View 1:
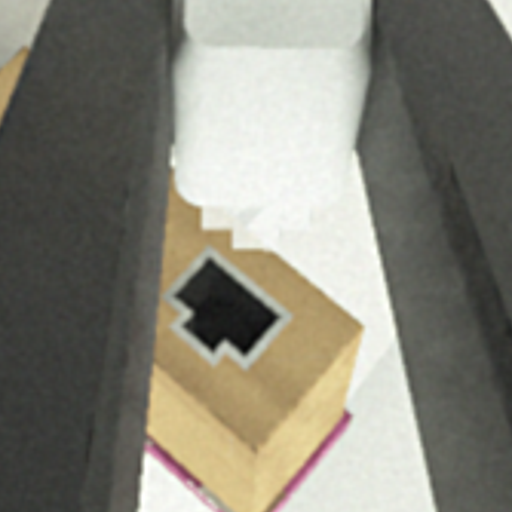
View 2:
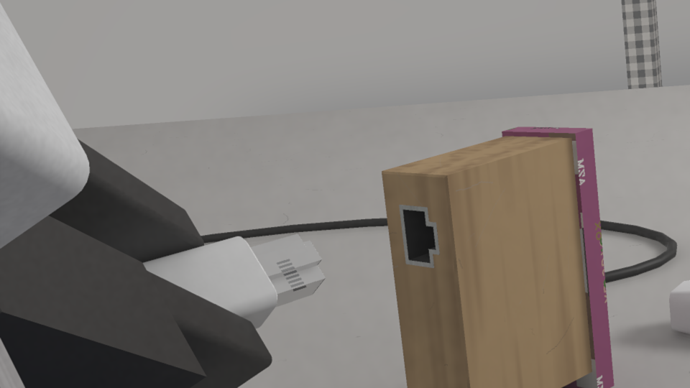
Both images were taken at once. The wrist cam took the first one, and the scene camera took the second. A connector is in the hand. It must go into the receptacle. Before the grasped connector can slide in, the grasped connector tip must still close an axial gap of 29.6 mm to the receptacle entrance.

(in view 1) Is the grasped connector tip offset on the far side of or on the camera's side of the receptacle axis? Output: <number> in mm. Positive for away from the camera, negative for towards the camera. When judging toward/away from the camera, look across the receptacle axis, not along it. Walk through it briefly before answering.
View 1: tip at [256, 201], receptacle at [227, 306]
View 2: tip at [305, 264], receptacle at [416, 236]
Let g be the gap along the axis, d the offset away from view 1's camera, and s the offset to the right in view 1
s ≈ 3.0 mm
In view 1 it looks 11.2 mm out along the axis: 0.31 g + 0.95 d - 0.02 s = 11.2
In view 2 it looks 24.0 mm out along the axis: 0.74 g + 0.63 d + 0.24 s = 24.0
Solving: g = 29.6 mm, d = 2.2 mm
Final answer: +2.2
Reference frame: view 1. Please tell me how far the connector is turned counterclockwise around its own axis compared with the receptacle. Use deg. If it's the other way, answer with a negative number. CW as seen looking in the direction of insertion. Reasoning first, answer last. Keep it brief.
Across its tip, its midline runs from [203, 200] to [309, 202]
Matched to the receptacle, that would run from [216, 168] to [297, 234]
So it's rolled about 40° counterclockwise
Final answer: +40
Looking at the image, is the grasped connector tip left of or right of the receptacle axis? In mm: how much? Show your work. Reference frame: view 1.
Tip at [256, 201], receptacle at [227, 306]
Gap along the axis ≈ 29.6 mm
Pushed straight in, it lands at [251, 288]
Its miss has a component of 23.9 px right
Scale that way ≈ 8.02 px/mm
Offset = 23.9 / 8.02 = 3.0 mm
Final answer: right, 3.0 mm
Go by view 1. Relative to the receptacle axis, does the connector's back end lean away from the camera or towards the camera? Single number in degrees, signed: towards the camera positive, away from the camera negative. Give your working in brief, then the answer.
Tip at [256, 201]
30 mm back along its center line: [266, 84]
If it were straight, that would be at [262, 81]
The difference has a component of 2.8 px towards the camera
At about 9.74 px/mm, that's 2.8 / 9.74 = 0.3 mm
Its back end leans asin(0.3 / 30) = 1° that way, so its tip points away from the camera
Final answer: +1
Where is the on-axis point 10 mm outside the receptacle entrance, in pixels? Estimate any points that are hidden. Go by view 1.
[227, 280]
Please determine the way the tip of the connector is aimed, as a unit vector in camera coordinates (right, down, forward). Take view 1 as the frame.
[-0.01, 0.50, 0.87]
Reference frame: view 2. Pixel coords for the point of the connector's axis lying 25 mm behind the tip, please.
[209, 294]
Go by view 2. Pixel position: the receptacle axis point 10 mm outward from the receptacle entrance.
[384, 246]
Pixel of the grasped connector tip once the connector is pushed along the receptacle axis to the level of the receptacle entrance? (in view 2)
[404, 231]
